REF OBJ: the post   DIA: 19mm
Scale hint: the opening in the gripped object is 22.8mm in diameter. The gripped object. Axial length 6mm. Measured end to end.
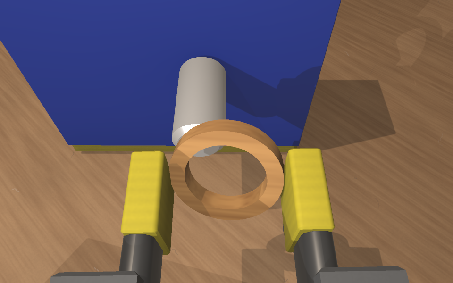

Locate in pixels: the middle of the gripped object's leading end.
(227,166)
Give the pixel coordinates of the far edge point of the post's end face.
(198,156)
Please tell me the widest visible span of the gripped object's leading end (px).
110
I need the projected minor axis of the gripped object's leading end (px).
86
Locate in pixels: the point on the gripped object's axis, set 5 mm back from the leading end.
(225,177)
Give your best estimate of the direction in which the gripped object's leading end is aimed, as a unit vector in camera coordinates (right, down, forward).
[0.11, -0.56, 0.82]
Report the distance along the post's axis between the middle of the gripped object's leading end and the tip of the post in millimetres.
17.6 mm
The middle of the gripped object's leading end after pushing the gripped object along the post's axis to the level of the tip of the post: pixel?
(227,118)
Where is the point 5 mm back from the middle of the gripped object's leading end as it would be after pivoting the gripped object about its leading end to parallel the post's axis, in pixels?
(227,181)
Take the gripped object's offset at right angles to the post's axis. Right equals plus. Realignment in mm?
-9.5 mm
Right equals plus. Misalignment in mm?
9.5 mm
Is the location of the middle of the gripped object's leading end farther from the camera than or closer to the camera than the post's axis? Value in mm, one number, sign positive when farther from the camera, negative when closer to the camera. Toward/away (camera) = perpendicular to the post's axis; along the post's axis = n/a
-15.3
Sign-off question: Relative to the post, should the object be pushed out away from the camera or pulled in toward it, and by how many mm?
Out away from the camera, 15.3 mm
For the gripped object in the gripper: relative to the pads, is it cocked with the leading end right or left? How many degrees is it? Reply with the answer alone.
7 degrees right
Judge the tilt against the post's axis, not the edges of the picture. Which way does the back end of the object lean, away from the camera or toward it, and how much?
Toward the camera, 20 degrees.
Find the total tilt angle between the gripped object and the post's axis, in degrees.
21
